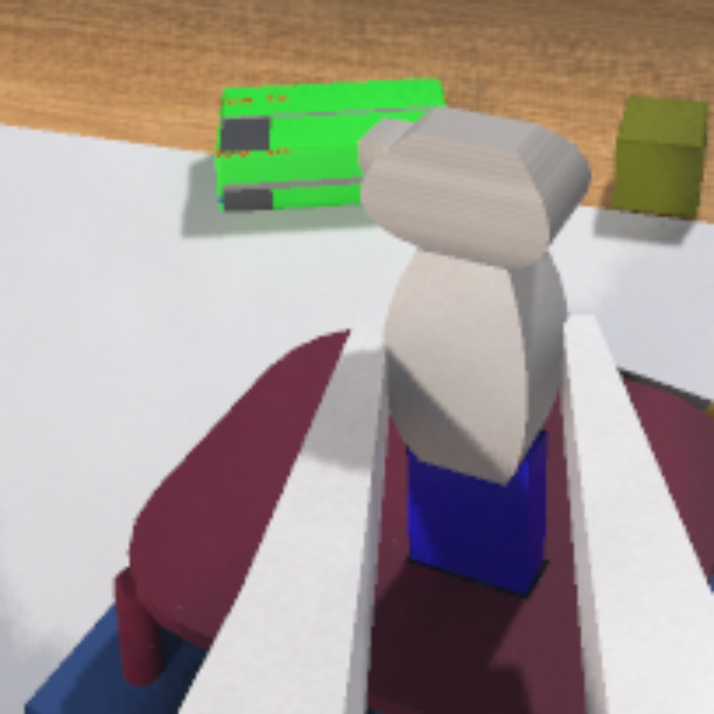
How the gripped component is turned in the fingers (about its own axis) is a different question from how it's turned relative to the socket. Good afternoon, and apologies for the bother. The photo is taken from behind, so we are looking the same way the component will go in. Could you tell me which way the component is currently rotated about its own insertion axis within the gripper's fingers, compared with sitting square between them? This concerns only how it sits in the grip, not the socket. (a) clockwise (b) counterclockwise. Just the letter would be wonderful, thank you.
a
